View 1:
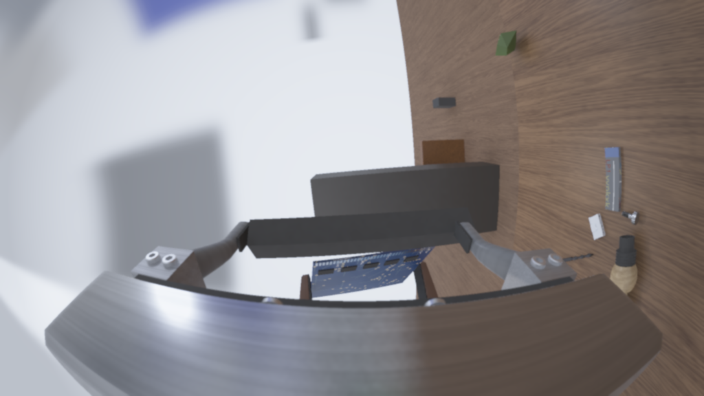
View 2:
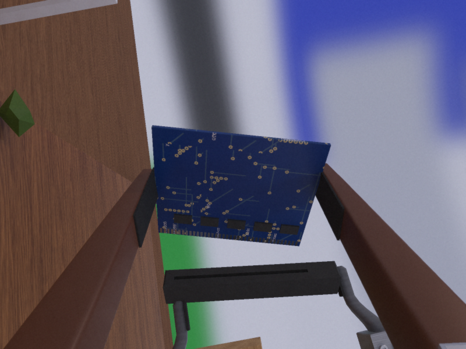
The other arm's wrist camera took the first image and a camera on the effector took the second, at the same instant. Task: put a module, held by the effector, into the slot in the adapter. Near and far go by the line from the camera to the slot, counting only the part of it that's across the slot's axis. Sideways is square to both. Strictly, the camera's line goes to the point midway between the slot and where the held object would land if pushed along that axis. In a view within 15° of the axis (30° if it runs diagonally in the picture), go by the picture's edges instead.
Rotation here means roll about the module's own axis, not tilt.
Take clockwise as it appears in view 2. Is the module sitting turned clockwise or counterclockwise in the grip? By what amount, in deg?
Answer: Clockwise, 5 degrees
